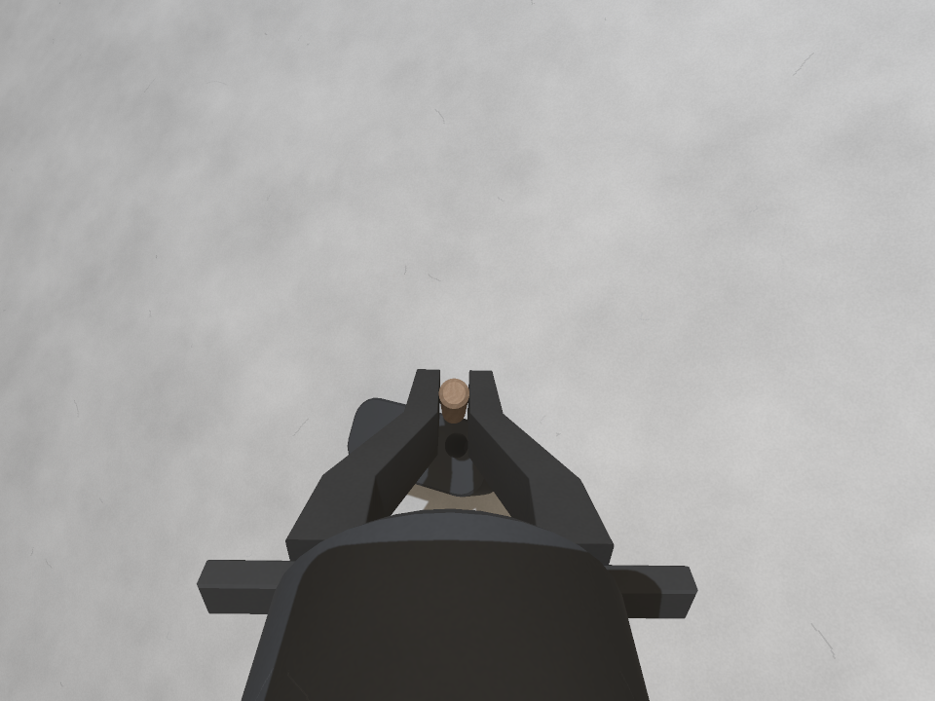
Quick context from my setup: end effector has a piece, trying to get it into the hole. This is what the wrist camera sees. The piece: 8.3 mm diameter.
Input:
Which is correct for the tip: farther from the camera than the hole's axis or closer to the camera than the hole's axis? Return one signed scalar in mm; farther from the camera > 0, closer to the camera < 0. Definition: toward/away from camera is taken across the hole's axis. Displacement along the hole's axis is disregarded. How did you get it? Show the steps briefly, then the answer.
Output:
Tip at x=453, y=412, hole at x=456, y=445
Gap along the axis ≈ 2.3 mm
Pushed straight in, it lands at x=456, y=412
Its miss has a component of 7.4 px farther from the camera
Scale that way ≈ 2.6 px/mm
Offset = 7.4 / 2.6 = 2.8 mm
=> 2.8
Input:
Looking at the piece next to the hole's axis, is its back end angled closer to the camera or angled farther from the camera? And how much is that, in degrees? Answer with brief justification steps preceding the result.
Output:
Tip at x=453, y=412
30 mm back along its center line: x=453, y=401
If it were straight, that would be at x=418, y=401
The difference has a component of 32.3 px closer to the camera
At about 3.0 px/mm, that's 32.3 / 3.0 = 10.8 mm
Its back end leans asin(10.8 / 30) = 21° that way, so its tip points farther from the camera
=> closer, 21 degrees
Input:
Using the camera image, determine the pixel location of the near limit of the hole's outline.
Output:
x=467, y=447
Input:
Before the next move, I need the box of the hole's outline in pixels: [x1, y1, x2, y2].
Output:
[444, 432, 468, 457]
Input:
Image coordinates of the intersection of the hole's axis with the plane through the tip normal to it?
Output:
x=454, y=444
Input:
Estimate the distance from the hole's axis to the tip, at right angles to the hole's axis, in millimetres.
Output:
11.5 mm
